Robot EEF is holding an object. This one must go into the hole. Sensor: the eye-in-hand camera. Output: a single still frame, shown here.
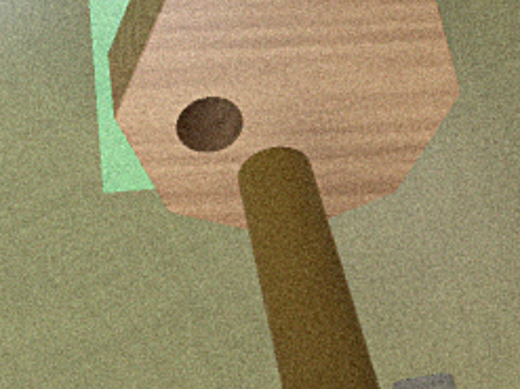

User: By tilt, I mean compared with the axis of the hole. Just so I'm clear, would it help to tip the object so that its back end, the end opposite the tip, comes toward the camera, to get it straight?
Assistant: Yes

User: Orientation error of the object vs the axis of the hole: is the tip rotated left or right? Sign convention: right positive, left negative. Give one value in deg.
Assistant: 3

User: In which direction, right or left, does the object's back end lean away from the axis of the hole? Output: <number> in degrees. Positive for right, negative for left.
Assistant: -3

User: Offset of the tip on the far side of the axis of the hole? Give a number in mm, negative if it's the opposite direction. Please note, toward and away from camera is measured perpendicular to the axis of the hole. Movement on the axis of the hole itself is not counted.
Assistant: -4

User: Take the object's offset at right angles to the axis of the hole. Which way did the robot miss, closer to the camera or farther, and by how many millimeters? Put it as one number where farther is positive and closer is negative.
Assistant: -4 mm
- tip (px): (274,174)
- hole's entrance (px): (209,125)
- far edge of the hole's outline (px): (218,151)
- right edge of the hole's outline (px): (242,115)
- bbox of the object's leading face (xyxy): [237, 146, 311, 200]
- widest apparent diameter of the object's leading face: 75 px
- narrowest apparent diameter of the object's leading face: 51 px
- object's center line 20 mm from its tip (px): (298,266)
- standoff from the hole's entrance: 25 mm
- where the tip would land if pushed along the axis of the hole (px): (247,95)
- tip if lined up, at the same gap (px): (230,206)
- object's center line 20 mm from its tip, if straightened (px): (301,255)
